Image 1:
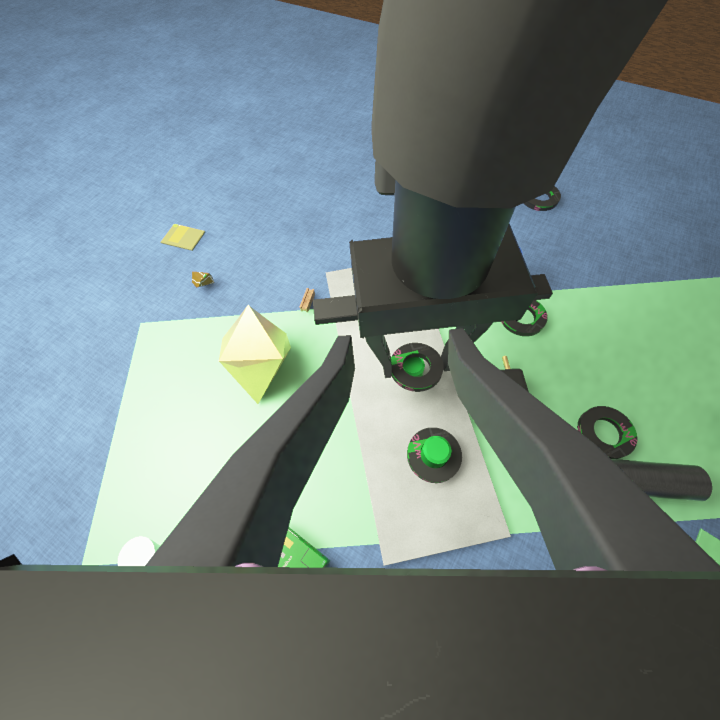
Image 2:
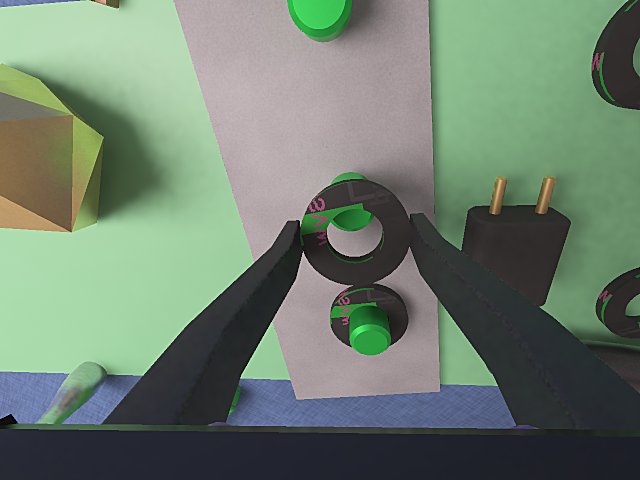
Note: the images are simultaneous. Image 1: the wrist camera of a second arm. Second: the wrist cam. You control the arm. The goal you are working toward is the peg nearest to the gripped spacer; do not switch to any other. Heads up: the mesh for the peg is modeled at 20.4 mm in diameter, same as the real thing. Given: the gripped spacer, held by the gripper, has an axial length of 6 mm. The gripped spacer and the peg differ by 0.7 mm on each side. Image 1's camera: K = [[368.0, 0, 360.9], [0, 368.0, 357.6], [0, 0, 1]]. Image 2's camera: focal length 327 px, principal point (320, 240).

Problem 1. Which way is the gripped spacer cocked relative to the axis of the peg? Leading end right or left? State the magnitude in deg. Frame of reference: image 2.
left, 0.5°

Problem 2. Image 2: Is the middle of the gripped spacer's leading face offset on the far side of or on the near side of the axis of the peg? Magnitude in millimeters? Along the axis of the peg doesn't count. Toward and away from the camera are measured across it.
far side, 6.9 mm

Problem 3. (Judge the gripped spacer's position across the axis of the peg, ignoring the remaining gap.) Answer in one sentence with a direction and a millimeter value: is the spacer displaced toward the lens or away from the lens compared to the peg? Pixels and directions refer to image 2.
It is displaced 6.9 mm away from the lens.

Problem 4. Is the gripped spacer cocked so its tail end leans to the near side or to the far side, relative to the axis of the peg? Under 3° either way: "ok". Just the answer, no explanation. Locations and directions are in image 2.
near side

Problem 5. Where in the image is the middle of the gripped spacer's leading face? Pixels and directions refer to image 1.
(415, 368)

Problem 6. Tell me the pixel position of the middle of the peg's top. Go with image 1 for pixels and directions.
(412, 363)

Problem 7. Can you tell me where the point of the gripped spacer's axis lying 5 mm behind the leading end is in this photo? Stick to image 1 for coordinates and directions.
(416, 365)

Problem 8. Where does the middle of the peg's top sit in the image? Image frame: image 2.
(350, 210)

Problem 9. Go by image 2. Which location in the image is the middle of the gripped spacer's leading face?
(354, 231)

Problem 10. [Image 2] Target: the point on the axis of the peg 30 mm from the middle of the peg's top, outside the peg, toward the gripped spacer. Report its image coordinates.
(351, 245)

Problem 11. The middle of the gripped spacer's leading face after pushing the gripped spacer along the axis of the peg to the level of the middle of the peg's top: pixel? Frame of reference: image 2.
(354, 226)

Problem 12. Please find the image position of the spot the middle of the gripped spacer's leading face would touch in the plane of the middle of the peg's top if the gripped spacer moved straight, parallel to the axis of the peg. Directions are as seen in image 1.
(415, 371)

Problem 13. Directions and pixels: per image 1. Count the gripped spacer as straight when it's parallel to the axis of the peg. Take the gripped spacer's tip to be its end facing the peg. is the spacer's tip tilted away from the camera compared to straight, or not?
no
